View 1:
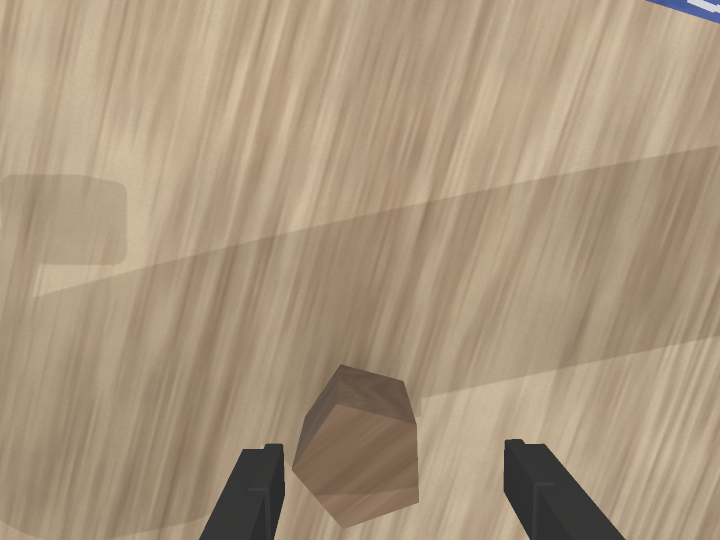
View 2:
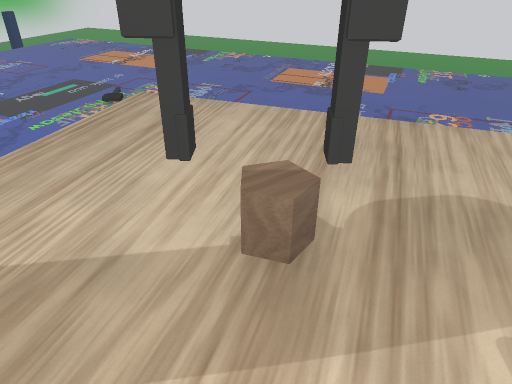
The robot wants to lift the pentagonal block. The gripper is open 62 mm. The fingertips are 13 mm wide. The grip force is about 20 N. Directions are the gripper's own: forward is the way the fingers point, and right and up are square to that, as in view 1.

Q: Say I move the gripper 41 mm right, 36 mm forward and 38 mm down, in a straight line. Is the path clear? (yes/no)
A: no

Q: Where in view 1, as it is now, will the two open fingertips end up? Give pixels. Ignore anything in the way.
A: [413, 510] and [579, 506]

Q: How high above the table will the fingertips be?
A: 20 mm
